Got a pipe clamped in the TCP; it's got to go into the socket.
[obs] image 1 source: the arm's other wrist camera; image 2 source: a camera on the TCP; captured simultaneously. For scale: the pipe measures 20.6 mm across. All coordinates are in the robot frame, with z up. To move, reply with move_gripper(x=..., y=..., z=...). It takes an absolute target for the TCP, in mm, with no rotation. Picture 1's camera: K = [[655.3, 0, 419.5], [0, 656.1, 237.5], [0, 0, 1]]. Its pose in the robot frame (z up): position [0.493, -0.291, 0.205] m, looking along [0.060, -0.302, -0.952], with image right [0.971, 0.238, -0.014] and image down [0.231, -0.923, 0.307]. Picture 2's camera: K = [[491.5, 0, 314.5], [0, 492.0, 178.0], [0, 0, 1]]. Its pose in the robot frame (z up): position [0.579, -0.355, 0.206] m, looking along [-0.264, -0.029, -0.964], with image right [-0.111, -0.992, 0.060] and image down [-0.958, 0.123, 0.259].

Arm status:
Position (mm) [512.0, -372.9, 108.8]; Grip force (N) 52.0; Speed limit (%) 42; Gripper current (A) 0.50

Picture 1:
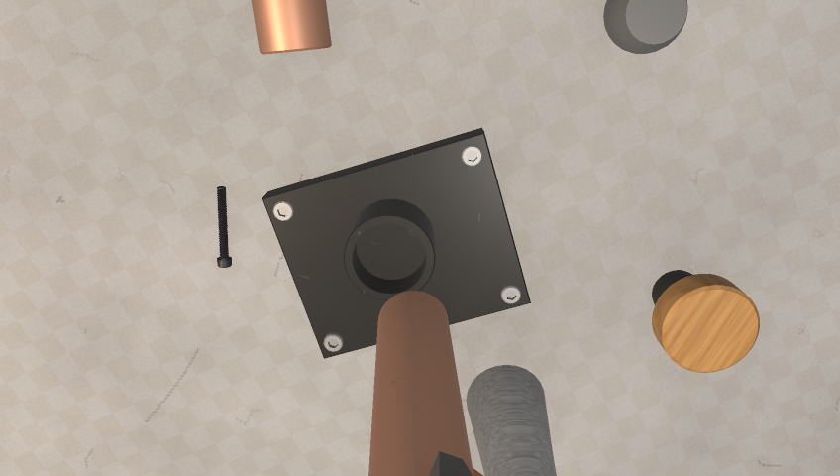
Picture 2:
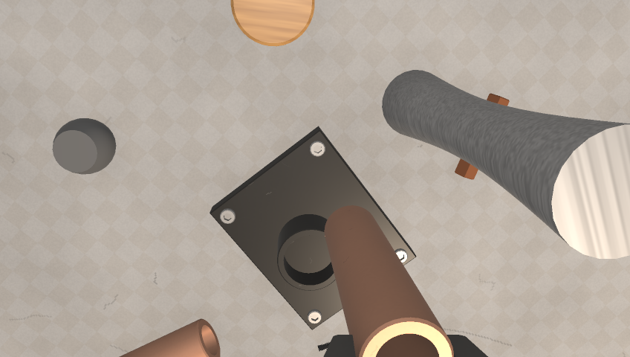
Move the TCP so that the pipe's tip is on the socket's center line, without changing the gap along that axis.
move_gripper(x=500.8, y=-356.2, z=108.8)
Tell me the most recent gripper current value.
0.50 A
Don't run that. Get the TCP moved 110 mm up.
move_gripper(x=512.0, y=-372.9, z=218.8)
